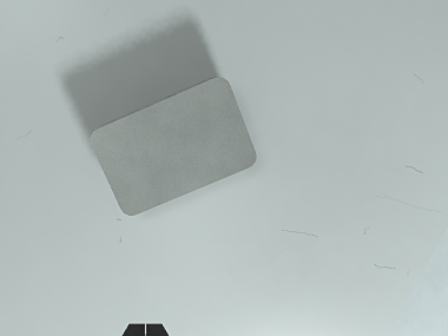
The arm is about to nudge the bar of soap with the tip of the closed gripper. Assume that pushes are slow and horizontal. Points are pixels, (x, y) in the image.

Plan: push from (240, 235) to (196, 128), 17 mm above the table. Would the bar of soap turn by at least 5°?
Yes.
